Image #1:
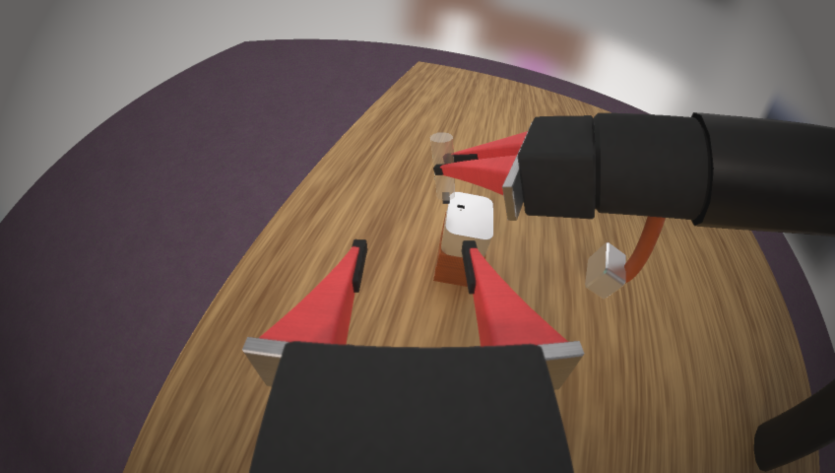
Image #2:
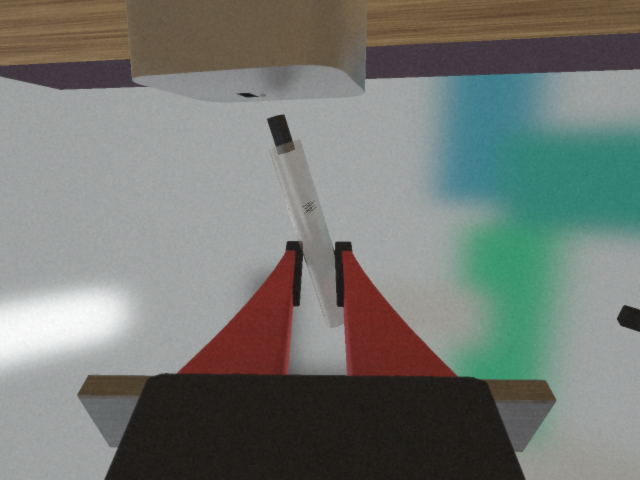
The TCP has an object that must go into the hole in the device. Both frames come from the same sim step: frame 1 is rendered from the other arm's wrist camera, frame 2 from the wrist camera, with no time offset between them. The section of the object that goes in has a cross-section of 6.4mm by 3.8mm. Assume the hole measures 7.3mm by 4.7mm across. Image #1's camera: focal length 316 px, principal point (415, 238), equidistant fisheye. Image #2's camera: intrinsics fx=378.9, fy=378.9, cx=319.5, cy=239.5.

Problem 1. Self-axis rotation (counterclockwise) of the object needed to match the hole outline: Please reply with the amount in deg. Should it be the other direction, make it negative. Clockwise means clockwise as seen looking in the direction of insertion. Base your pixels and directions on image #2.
-5.4
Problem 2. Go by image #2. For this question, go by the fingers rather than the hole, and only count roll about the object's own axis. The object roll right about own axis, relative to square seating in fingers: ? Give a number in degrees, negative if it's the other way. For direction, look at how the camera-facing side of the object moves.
-21.9
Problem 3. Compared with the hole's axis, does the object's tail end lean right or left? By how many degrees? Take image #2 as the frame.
Right, 17.8 deg
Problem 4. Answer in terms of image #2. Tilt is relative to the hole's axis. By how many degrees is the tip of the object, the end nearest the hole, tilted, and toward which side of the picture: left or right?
17.8° to the left
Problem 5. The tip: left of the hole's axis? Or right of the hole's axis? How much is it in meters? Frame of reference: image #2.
Right, 0.0090 m
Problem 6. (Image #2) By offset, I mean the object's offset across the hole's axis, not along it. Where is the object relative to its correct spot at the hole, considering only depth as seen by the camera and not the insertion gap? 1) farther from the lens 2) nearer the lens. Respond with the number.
1
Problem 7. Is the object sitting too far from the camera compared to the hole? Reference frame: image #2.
Yes
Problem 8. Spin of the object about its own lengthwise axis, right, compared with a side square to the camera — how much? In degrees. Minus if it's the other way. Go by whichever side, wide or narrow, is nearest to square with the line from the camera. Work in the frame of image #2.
-27.4
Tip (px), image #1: (446, 202)
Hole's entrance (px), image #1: (460, 206)
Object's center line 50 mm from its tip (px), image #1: (443, 165)
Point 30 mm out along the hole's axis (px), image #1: (467, 180)
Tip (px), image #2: (275, 116)
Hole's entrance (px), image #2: (247, 95)
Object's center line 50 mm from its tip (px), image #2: (317, 248)
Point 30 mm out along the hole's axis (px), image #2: (250, 192)
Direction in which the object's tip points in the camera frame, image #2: [-0.29, -0.92, -0.26]
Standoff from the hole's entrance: 0.0048 m
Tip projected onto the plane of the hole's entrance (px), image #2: (275, 101)
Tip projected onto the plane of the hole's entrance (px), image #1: (445, 206)
